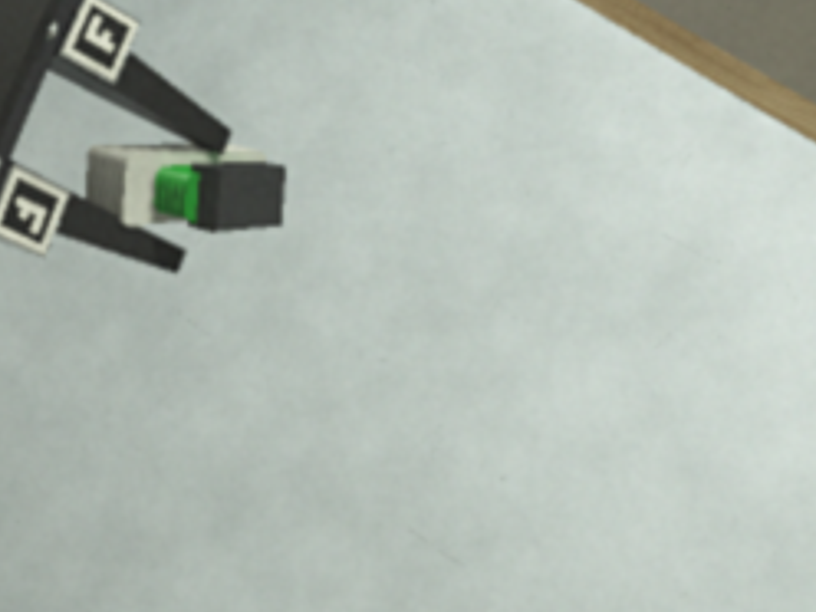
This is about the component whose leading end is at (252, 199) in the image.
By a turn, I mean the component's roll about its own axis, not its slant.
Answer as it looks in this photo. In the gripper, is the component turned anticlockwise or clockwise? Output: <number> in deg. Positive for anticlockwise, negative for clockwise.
23
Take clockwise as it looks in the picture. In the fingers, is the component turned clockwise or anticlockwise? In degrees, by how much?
23° anticlockwise
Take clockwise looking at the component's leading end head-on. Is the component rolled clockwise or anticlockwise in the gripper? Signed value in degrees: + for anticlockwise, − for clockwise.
23
